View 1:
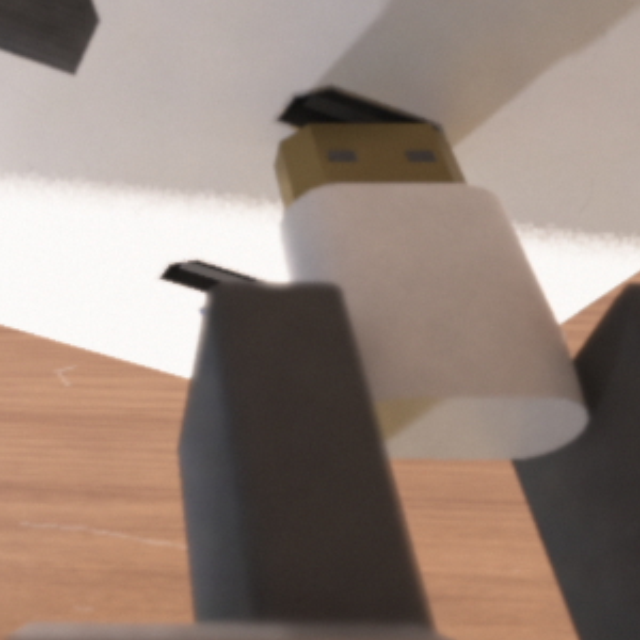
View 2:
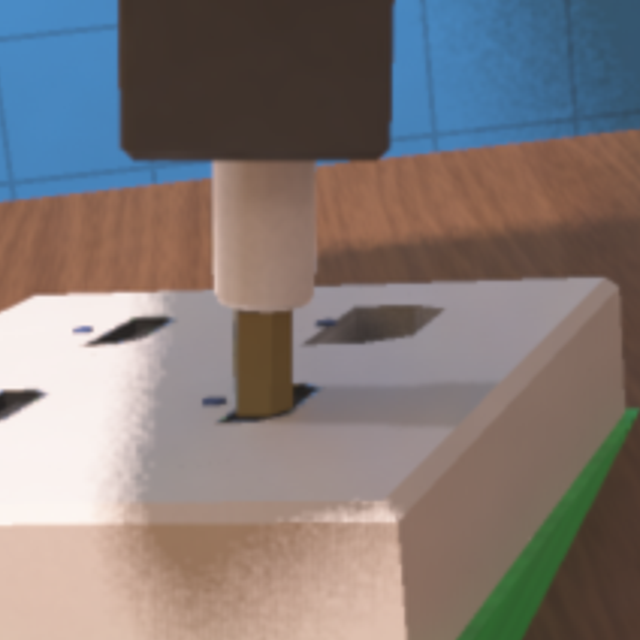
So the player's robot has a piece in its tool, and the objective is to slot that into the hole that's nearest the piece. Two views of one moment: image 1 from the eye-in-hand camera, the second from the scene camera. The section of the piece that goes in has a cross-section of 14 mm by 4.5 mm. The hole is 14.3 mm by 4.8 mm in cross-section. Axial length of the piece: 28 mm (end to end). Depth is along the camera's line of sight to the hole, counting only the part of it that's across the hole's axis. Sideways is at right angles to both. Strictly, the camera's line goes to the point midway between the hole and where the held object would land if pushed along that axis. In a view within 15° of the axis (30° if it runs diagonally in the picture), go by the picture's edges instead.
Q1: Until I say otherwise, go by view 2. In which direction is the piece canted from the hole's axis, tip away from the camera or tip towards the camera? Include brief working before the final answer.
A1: Tip at (261, 391)
10 mm back along its center line: (262, 272)
If it were straight, that would be at (251, 269)
The difference has a component of 2.2 px towards the camera
At about 1.91 px/mm, that's 2.2 / 1.91 = 1.2 mm
Its back end leans asin(1.2 / 10) = 7° that way, so its tip points away from the camera
Final answer: Away

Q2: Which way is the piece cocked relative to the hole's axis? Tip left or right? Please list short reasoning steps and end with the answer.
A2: Tip at (261, 391)
10 mm back along its center line: (262, 272)
If it were straight, that would be at (251, 269)
The difference has a component of 11.1 px right
At about 12.43 px/mm, that's 11.1 / 12.43 = 0.9 mm
Its back end leans asin(0.9 / 10) = 5° that way, so its tip points left
Final answer: Left

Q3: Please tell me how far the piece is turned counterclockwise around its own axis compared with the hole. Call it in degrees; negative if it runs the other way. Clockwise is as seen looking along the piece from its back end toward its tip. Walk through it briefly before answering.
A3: Across its tip, its midline runs from (234, 391) to (289, 391)
Matched to the hole, that would run from (235, 388) to (288, 394)
So it's rolled about 19° counterclockwise
Final answer: 19
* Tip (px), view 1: (361, 143)
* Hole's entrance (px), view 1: (367, 127)
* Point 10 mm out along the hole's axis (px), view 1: (378, 217)
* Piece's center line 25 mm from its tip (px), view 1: (446, 389)
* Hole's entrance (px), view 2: (274, 402)
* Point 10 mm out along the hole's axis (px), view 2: (264, 281)
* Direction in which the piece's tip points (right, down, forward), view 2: [-0.01, 0.93, 0.38]
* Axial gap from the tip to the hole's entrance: 1.0 mm
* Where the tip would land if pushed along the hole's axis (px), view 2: (262, 402)
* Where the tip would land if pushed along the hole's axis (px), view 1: (360, 135)
